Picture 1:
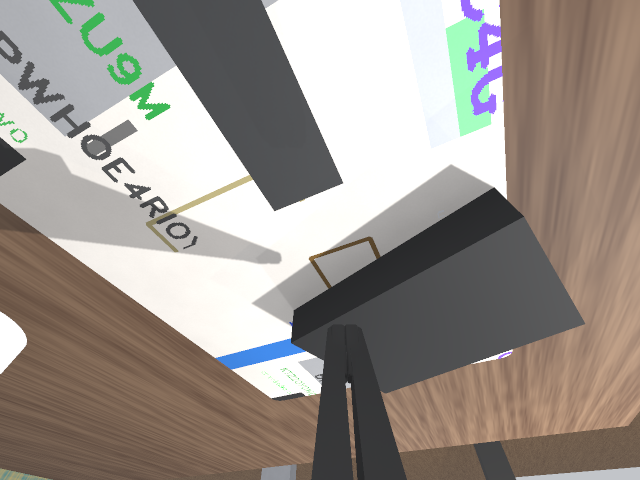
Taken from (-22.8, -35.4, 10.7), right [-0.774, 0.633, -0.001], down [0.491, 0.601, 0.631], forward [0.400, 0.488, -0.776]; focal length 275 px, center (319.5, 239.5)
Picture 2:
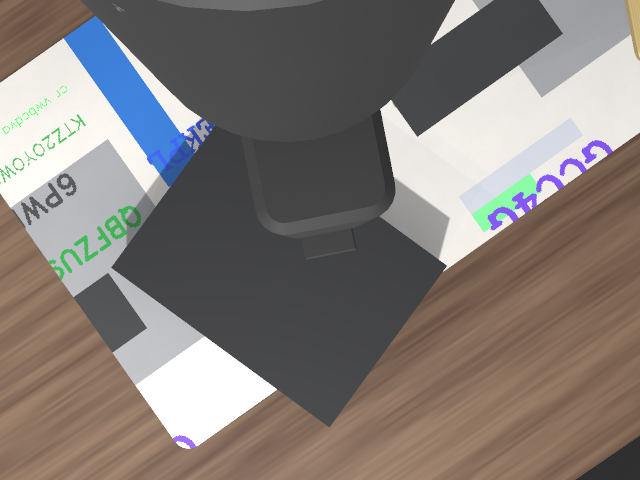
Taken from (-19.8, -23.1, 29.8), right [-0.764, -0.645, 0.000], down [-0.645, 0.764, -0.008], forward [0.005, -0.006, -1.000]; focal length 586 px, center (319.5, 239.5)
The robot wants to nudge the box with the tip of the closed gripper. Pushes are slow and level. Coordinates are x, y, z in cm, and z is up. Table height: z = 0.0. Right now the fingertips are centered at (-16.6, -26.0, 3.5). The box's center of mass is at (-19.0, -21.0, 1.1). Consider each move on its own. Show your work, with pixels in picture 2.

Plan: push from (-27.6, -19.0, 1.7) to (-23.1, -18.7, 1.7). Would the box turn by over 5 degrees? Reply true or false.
Center of mass: (280, 265)
Path: (388, 413) to (312, 358)
Looking along the push, its line passes 2.6 cm left of the center of mass.
Pushing on the left turns it clockwise.
Answer: true

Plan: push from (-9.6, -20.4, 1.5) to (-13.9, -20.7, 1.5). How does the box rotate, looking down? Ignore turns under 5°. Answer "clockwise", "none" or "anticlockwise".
Center of mass: (280, 265)
Path: (123, 151) to (195, 203)
The line of the push goes through the center of mass.
That leaves almost no lever to turn it.
Answer: none

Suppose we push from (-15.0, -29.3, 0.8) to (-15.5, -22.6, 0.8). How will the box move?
Center of mass: (280, 265)
Path: (326, 85) to (246, 195)
Looking along the push, its line passes 3.5 cm right of the center of mass.
Pushing on the right turns it counterclockwise.
Answer: It slides, and turns counterclockwise by about 20° (seen from above).
